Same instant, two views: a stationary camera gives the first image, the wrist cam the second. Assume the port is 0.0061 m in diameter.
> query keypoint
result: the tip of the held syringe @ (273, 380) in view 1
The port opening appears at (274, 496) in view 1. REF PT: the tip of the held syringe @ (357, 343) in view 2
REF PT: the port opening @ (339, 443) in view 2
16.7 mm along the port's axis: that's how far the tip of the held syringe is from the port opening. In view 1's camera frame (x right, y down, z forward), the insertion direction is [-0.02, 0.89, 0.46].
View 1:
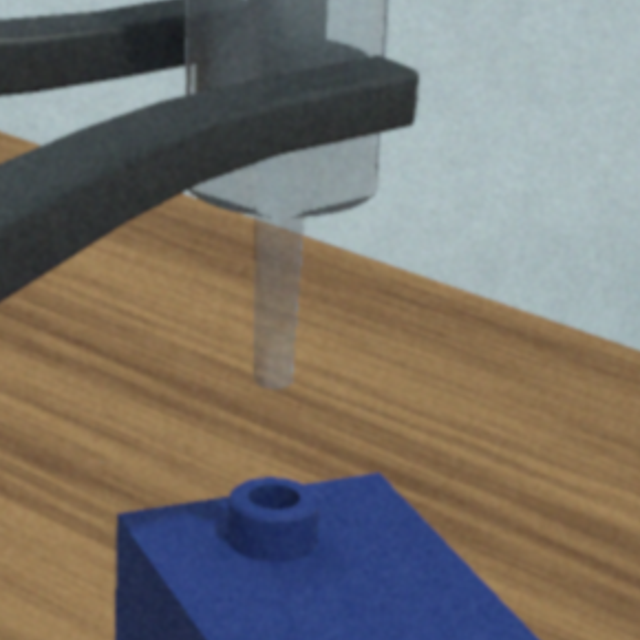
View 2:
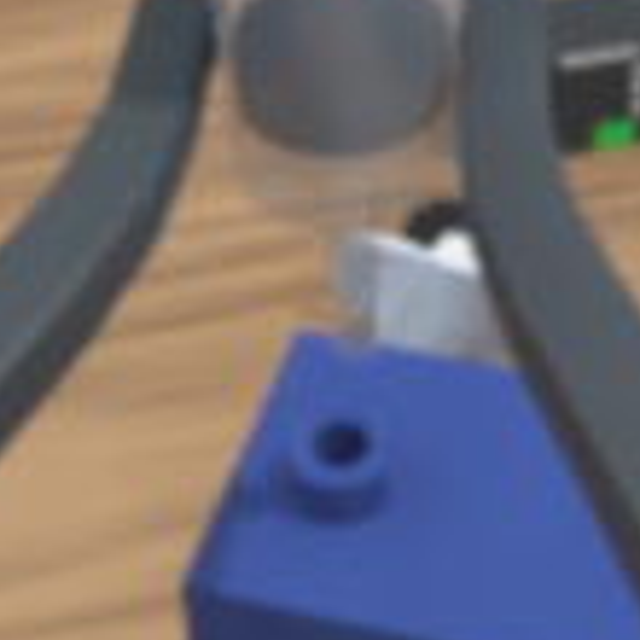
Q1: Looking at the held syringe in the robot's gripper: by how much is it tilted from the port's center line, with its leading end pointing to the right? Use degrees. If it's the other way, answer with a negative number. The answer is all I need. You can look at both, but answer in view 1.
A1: 0.8
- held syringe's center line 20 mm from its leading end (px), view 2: (348, 180)

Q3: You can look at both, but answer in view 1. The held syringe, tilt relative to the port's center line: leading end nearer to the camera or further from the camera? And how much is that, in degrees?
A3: 0.3 degrees further

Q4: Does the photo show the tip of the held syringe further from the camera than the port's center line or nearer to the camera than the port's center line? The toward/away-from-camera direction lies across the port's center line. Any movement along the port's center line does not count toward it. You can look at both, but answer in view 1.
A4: nearer

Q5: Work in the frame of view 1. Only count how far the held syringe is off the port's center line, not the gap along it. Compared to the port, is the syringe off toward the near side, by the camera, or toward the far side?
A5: Toward the near side, 4 mm.
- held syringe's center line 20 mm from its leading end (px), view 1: (279, 211)
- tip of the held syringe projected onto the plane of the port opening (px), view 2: (363, 468)
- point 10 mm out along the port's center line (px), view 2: (335, 370)
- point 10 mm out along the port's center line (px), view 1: (278, 419)
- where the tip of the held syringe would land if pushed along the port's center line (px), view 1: (266, 512)
